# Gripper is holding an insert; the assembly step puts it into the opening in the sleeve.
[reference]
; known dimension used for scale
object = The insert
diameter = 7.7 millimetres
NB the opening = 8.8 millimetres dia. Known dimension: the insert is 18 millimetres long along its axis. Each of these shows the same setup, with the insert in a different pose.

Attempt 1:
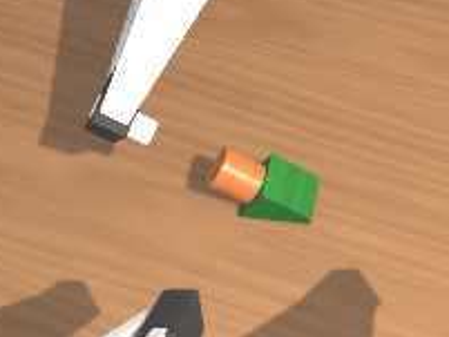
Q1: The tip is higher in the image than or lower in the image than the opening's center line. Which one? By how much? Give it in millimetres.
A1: 0 mm

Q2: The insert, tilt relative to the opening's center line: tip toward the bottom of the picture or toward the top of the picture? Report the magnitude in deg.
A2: 0°
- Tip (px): (151, 133)
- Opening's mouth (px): (216, 166)
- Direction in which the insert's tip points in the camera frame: [0.84, 0.41, 0.37]

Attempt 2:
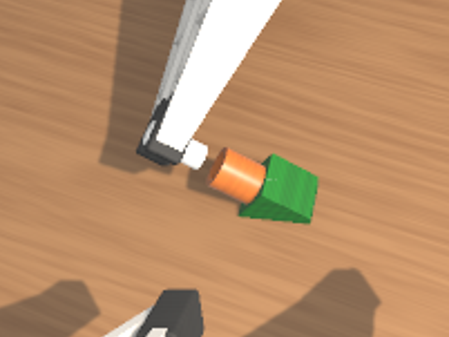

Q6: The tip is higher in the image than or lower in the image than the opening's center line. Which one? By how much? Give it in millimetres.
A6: 0 mm

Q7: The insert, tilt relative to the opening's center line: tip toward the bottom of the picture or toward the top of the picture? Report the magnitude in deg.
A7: 0°
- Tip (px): (201, 158)
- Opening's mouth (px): (216, 166)
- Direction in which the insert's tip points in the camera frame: [0.84, 0.41, 0.37]
